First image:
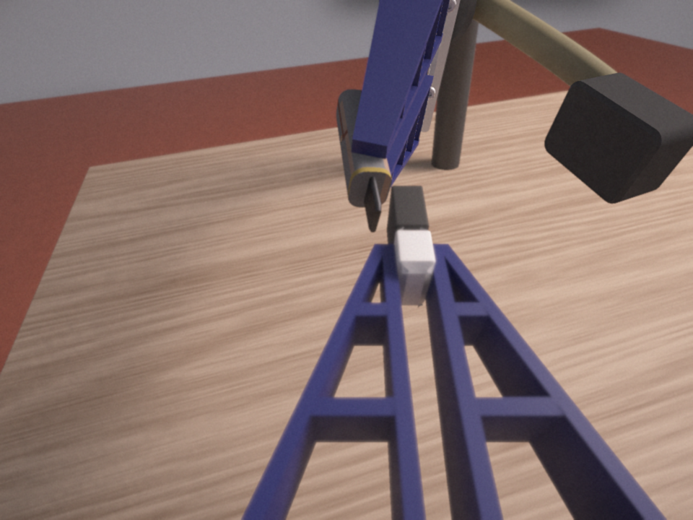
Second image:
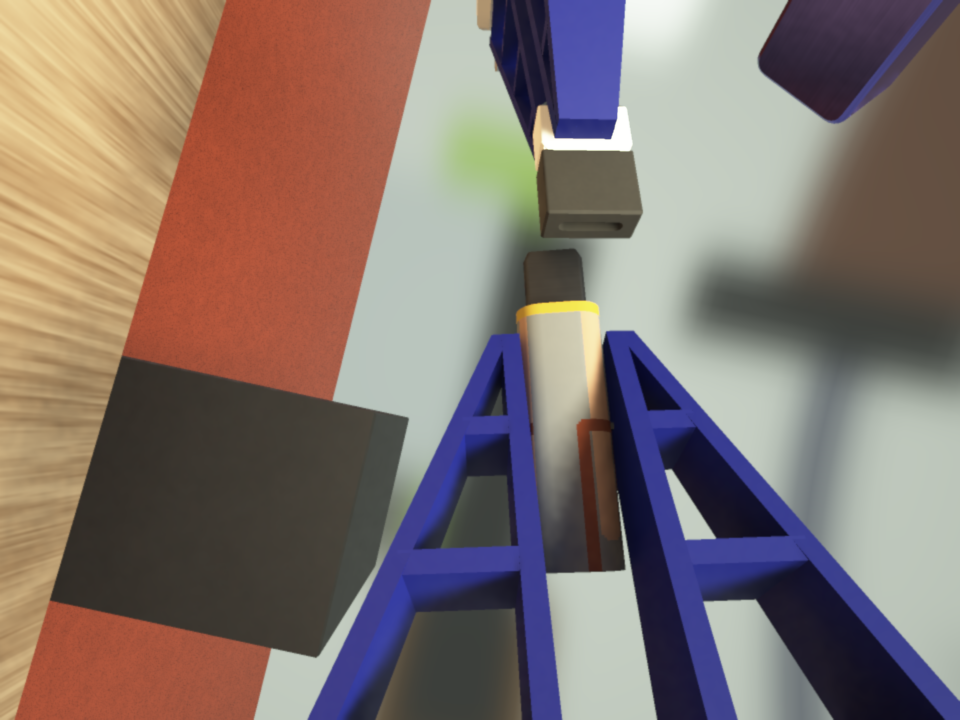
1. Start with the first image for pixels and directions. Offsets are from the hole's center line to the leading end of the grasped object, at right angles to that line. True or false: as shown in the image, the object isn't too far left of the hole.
False
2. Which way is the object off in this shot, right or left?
It's off to the left.
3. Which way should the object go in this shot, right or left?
It should go right.
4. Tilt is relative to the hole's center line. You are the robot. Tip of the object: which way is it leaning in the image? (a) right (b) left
a
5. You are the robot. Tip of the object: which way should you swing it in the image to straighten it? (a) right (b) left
b
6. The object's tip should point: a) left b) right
a
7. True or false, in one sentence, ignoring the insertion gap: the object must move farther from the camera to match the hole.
False, it must not move farther from the camera.
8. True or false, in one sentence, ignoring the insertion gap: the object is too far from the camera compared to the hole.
True, it is too far from the camera.
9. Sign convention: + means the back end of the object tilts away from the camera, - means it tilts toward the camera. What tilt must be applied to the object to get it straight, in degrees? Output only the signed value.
+2
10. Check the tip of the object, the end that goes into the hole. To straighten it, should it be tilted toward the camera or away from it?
Toward the camera
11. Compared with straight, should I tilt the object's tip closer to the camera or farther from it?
Closer to the camera.
